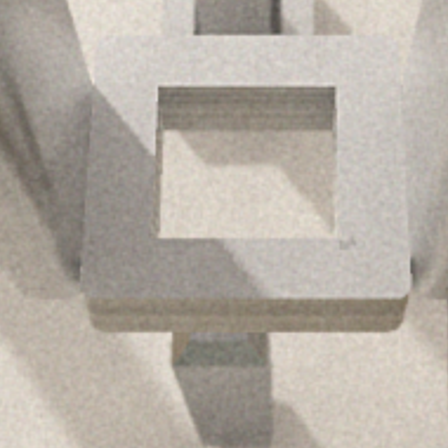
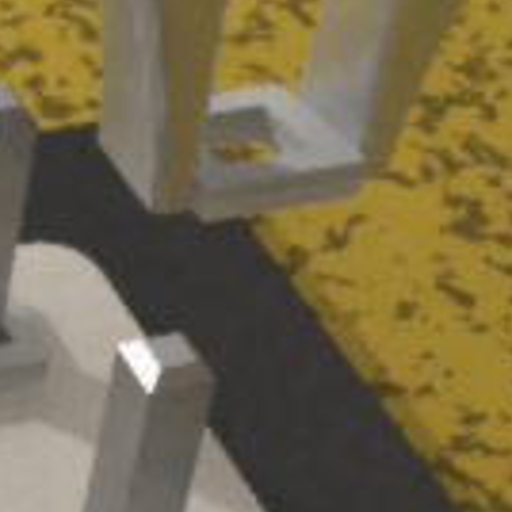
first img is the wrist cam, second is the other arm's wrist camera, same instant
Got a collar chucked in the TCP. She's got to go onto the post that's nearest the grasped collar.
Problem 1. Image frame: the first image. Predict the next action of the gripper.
Swing the collar's back end 3° left and 11° toward the camera, pivoting on its leading end. Move the collar 3.2 mm left and 1.0 mm away from the camera. Then slide it straight on.
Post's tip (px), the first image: (218, 313)
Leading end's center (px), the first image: (247, 201)
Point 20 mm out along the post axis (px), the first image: (200, 223)
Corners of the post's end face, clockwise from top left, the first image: (190, 287), (246, 287), (246, 340), (190, 340)
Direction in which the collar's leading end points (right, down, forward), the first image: [0.00, 0.38, 0.93]
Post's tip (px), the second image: (169, 350)
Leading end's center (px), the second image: (240, 170)
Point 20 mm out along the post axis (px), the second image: (201, 208)
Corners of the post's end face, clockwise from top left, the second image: (141, 340), (178, 333), (197, 360), (159, 368)
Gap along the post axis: 24.9 mm
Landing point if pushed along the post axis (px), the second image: (198, 348)
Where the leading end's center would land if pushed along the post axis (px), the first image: (257, 319)
